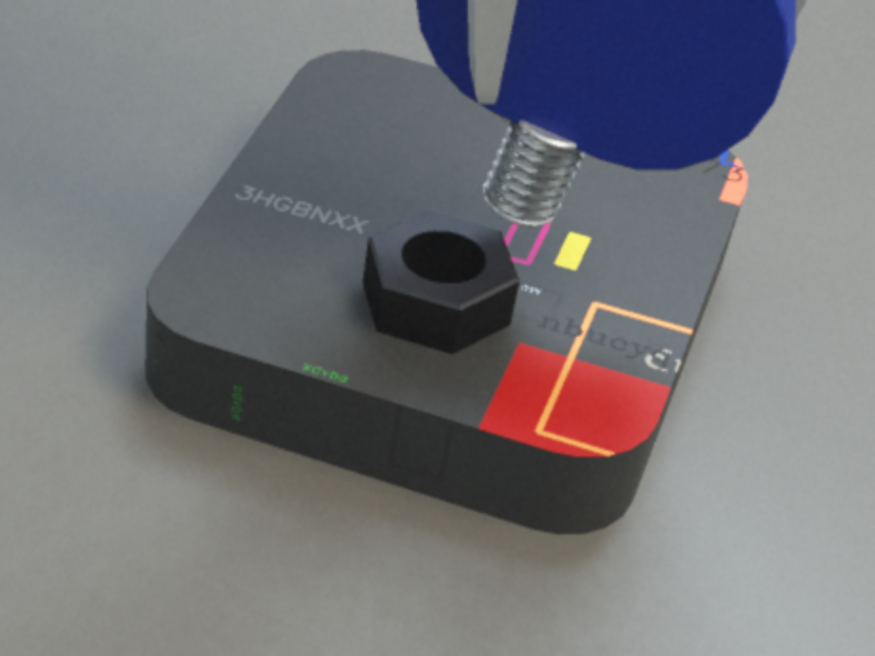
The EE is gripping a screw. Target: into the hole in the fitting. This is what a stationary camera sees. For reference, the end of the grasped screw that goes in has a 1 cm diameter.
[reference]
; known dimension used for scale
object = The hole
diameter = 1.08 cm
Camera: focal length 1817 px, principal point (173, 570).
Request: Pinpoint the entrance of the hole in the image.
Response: (443, 256)
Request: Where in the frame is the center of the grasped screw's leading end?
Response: (518, 203)
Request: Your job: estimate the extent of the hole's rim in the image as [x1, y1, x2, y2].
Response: [401, 230, 486, 283]
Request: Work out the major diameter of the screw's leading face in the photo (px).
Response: 76 px
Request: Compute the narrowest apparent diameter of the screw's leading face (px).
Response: 42 px
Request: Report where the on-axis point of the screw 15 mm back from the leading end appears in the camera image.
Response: (562, 103)
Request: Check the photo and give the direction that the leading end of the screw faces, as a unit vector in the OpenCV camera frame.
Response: [-0.22, 0.65, 0.73]
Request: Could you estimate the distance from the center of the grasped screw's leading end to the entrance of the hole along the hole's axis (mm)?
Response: 6 mm
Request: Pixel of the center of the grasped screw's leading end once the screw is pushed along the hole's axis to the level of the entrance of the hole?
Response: (510, 240)
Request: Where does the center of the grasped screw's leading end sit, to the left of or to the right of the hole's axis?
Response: right
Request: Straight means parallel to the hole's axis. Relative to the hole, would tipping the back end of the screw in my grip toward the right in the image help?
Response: No
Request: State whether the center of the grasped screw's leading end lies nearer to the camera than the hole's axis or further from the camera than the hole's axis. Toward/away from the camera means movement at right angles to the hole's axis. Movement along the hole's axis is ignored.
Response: further
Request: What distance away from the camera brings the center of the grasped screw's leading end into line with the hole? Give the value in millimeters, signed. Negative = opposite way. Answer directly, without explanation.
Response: -6
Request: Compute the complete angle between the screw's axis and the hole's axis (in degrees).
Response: 10.8°
